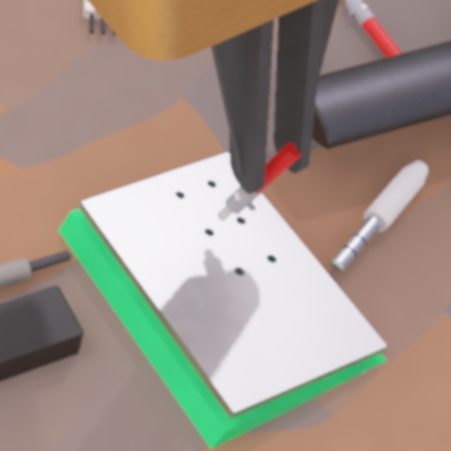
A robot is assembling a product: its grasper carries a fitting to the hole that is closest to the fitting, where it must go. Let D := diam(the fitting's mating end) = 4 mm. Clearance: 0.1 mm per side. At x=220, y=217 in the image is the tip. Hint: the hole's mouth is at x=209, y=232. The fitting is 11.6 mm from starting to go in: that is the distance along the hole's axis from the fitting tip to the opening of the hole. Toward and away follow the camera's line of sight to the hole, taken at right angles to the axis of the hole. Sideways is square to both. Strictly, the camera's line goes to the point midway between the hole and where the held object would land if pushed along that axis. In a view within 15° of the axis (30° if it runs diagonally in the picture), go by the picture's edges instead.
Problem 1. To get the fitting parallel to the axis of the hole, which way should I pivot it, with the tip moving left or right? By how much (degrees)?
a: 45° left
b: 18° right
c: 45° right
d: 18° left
b
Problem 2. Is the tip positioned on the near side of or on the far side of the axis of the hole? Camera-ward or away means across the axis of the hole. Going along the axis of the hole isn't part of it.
Near side
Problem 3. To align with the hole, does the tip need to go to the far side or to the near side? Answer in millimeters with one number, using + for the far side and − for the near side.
1.2
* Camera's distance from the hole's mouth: 61.6 cm
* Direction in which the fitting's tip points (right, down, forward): [-0.49, 0.65, 0.58]
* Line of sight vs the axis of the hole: 43°
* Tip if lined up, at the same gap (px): x=217, y=213
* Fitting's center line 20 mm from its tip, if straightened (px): x=236, y=183
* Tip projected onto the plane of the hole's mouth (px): x=212, y=236
